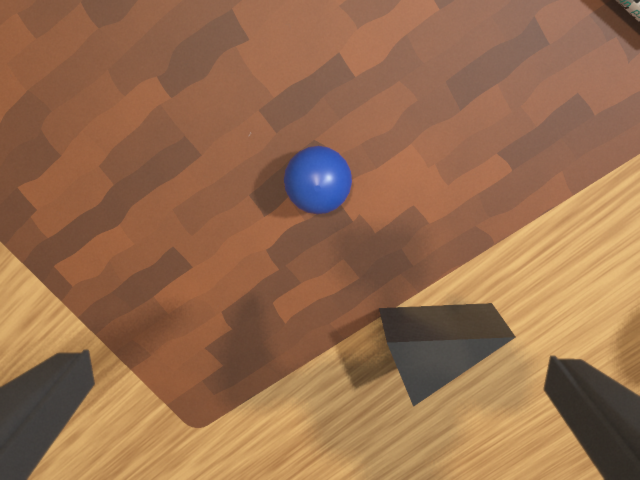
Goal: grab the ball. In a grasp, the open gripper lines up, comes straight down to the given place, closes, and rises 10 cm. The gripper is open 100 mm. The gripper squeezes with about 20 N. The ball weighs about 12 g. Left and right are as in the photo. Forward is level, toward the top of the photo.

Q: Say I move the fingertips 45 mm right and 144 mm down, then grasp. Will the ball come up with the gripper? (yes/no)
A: no
